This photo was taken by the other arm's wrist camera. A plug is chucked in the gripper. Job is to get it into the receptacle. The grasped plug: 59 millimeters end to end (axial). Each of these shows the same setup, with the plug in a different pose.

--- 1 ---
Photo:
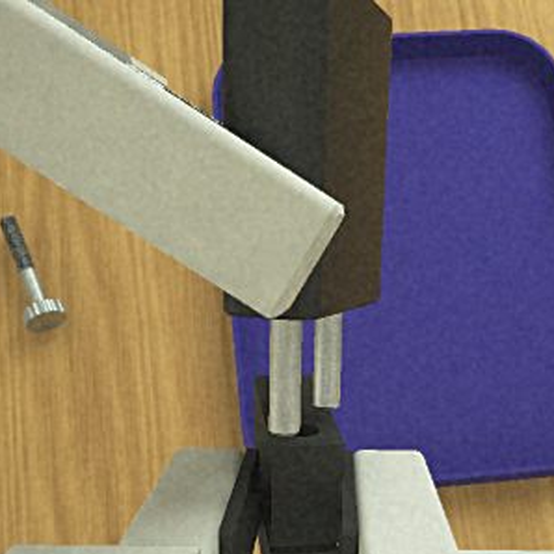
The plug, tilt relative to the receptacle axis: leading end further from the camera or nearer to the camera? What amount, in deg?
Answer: 10° nearer

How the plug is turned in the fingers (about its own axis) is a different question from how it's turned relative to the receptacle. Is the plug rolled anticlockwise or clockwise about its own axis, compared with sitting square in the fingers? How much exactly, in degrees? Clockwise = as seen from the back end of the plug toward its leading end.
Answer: 14° clockwise

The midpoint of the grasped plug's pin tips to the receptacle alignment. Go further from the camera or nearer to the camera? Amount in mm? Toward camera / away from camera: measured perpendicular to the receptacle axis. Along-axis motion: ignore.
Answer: 12.9 mm further

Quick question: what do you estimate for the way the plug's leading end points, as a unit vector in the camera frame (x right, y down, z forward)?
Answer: [-0.03, 0.96, 0.26]

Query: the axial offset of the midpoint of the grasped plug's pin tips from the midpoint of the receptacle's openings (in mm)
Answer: 3.4

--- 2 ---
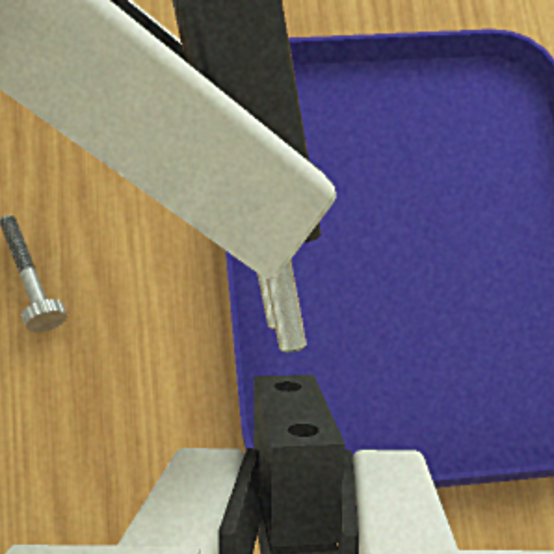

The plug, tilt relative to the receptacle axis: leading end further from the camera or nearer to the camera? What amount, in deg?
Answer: 5° nearer

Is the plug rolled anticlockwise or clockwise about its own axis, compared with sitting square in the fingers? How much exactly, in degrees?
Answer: 1° anticlockwise

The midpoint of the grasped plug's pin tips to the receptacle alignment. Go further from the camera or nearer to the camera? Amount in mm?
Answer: 6.4 mm nearer

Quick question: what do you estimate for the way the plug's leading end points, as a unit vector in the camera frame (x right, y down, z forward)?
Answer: [0.17, 0.92, 0.36]

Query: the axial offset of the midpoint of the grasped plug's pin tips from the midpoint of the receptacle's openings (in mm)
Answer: 10.3

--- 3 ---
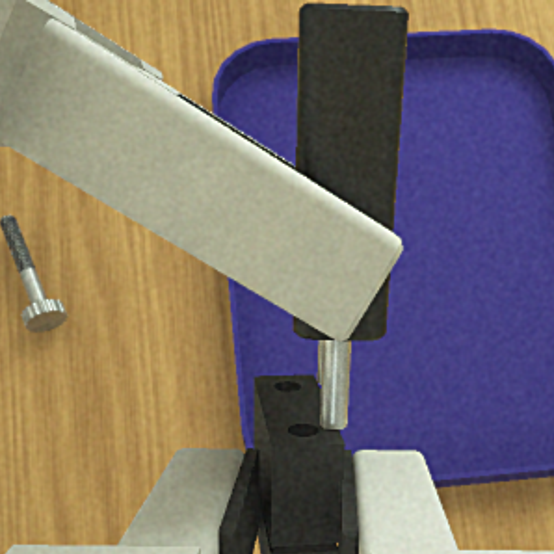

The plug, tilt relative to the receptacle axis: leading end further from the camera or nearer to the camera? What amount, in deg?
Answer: 0°

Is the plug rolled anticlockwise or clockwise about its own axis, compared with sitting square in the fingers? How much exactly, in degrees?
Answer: 0°

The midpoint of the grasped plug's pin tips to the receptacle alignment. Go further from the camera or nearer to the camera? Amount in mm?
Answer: 1.5 mm nearer

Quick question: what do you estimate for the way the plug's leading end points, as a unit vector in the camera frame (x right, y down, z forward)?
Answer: [-0.03, 0.90, 0.43]

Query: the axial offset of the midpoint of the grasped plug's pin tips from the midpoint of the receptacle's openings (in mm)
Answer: 0.2

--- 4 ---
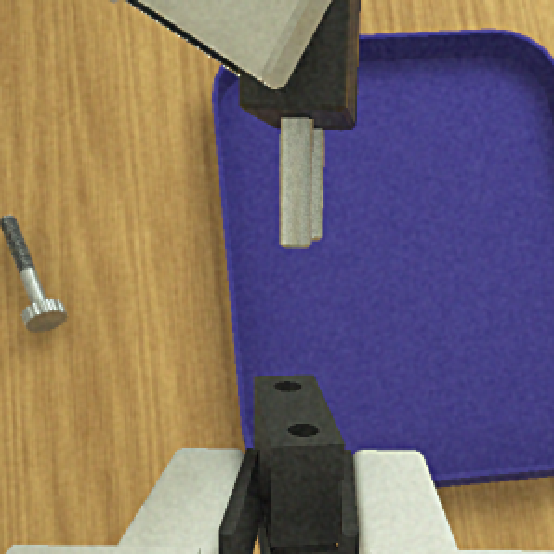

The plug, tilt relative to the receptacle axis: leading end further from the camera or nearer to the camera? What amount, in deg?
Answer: 8° nearer

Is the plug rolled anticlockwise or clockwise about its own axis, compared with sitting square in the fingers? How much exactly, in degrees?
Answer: 0°

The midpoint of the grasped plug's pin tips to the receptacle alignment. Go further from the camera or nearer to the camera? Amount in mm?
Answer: 4.5 mm further

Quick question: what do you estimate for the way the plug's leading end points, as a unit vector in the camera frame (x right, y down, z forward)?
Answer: [-0.02, 0.95, 0.30]

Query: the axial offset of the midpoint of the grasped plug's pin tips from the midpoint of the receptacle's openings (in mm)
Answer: 28.5

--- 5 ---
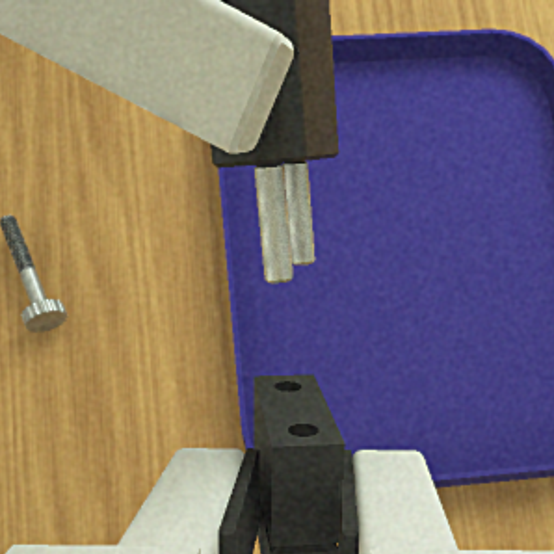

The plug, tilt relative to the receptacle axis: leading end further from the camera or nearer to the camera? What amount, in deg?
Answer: 6° nearer

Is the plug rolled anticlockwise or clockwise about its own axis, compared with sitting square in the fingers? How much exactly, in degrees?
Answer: 3° clockwise

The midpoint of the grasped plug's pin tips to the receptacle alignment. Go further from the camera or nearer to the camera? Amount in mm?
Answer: 4.9 mm nearer

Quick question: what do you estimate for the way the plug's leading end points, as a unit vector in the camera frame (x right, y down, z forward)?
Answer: [0.07, 0.94, 0.34]

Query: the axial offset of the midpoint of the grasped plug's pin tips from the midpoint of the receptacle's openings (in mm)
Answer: 21.9

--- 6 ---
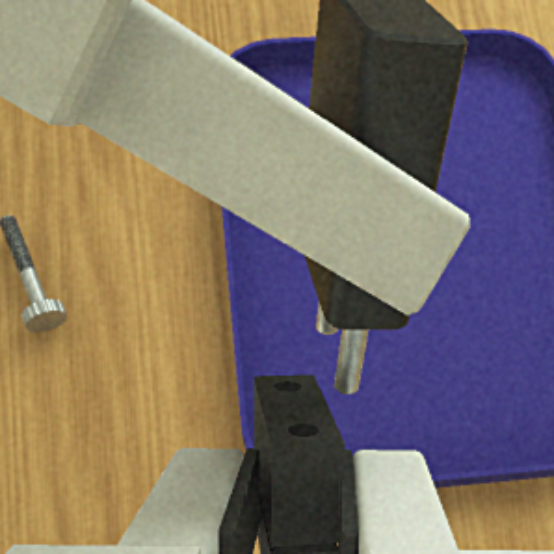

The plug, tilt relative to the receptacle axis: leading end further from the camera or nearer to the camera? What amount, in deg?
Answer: 15° further

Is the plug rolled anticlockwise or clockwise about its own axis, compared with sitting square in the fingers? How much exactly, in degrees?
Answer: 0°

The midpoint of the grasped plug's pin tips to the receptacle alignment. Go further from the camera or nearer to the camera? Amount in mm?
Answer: 15.5 mm nearer

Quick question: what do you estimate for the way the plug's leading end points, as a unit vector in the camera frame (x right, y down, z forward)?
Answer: [-0.11, 0.76, 0.64]

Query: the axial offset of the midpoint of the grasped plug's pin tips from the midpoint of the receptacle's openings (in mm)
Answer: 3.6

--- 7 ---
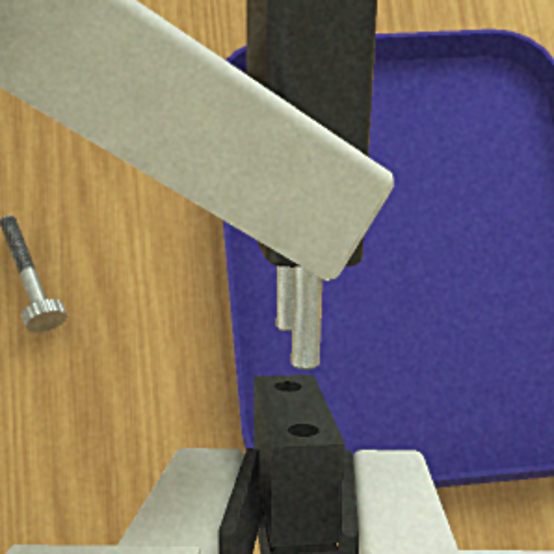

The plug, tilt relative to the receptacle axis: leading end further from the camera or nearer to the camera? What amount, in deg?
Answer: 0°

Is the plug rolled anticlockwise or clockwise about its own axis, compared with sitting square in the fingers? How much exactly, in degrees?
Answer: 0°

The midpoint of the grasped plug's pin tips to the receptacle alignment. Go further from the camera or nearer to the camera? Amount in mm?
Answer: 0.0 mm

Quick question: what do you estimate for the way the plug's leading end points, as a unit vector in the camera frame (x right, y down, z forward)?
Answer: [-0.04, 0.90, 0.43]

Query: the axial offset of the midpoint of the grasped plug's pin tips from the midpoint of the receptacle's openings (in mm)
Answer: 10.9
